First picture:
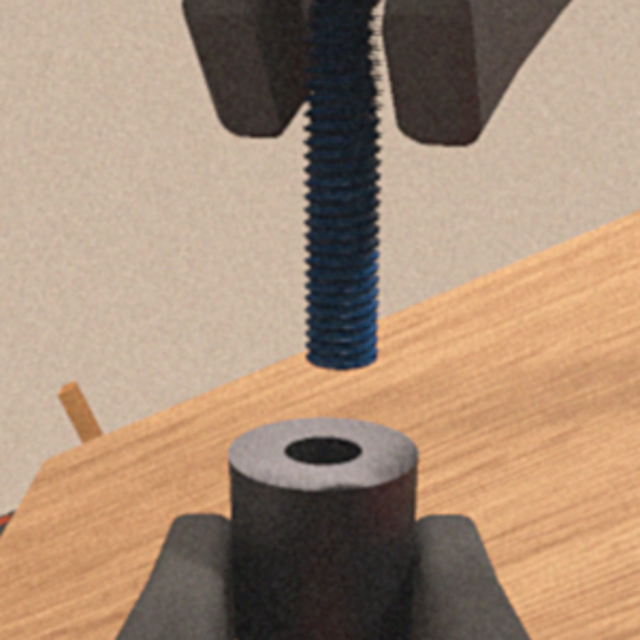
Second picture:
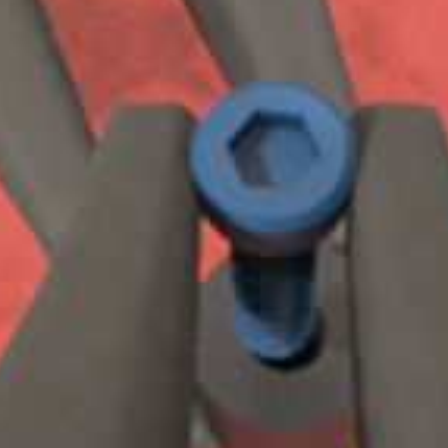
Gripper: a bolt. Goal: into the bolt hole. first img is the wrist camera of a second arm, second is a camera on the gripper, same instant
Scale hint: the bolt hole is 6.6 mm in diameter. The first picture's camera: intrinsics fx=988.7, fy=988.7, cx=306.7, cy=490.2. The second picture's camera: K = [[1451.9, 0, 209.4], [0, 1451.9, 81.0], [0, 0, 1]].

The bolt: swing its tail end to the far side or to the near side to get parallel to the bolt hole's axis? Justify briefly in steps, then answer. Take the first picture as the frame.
If it were straight, the bolt would be seen about 73° from end-on
It's seen about 71° from end-on
Its tail end leans 73 - 71 = 2° to the near side, so its tip points to the far side
So: Far side
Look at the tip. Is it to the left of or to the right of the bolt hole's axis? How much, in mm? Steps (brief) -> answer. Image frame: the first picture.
Tip at [341, 359], bolt hole at [323, 450]
Gap along the axis ≈ 7.6 mm
Pushed straight in, it lands at [340, 447]
Its miss has a component of 17.3 px right
Scale that way ≈ 12.05 px/mm
Offset = 17.3 / 12.05 = 1.4 mm
So: Right, 1.4 mm
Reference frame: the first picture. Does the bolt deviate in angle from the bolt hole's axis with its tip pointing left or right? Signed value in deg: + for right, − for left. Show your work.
Tip at [341, 359]
20 mm back along its center line: [342, 91]
If it were straight, that would be at [344, 90]
The difference has a component of 1.8 px left
At about 14.01 px/mm, that's 1.8 / 14.01 = 0.1 mm
Its tail end leans asin(0.1 / 20) = 0° that way
So: 0
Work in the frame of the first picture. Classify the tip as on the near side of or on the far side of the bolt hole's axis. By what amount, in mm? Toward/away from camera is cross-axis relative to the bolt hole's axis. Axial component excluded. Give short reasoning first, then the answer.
The first picture: tip at [341, 359], bolt hole at [323, 450]
The second picture: tip at [273, 319], bolt hole at [285, 331]
Let g be the gap along the axis, d the offset away from the first picture's camera, and s the offset to the right in the first picture
s ≈ 1.4 mm
In the first picture it looks 7.3 mm out along the axis: 0.93 g + 0.38 d = 7.3
In the second picture it looks 0.8 mm out along the axis: 0.26 g - 0.87 d - 0.42 s = 0.8
Solving: g = 7.6 mm, d = 0.7 mm
So: Far side, 0.7 mm
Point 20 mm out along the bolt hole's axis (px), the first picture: [324, 201]
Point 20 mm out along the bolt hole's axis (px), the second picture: [290, 251]
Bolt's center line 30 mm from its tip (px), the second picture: [273, 156]
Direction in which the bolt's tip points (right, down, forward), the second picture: [0.04, 0.45, 0.89]
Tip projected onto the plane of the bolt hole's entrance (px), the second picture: [272, 346]
